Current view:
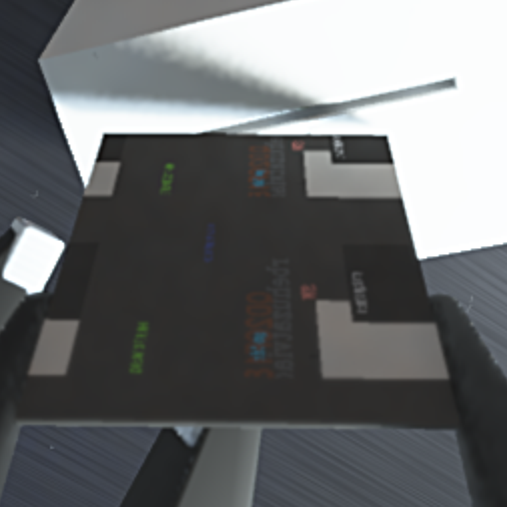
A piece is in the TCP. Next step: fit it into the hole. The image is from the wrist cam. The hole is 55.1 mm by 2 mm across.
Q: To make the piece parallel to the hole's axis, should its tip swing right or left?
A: Right
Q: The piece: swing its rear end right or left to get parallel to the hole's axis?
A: Left
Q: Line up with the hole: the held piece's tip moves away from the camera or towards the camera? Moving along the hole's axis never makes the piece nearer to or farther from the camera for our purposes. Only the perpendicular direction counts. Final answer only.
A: Towards
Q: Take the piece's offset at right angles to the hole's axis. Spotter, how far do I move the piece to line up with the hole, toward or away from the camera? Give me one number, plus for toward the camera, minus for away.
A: +4 mm
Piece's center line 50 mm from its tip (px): (241, 271)
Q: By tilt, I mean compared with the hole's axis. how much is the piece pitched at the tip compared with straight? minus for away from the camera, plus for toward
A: -2°
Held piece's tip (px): (245, 134)
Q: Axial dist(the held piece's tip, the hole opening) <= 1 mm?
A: No
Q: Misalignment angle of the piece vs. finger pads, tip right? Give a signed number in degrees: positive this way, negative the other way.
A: 0
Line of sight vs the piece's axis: 24°
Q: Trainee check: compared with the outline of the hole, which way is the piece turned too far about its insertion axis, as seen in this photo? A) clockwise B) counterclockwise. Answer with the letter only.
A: A
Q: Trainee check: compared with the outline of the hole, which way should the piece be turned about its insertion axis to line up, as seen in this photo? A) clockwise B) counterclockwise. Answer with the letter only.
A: B
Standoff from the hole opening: 4 mm
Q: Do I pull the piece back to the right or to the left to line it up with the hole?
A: right
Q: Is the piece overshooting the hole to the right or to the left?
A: left
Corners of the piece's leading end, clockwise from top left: (110, 131), (380, 133), (380, 137), (110, 135)
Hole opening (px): (310, 113)
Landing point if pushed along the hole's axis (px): (246, 125)
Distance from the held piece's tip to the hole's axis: 12 mm
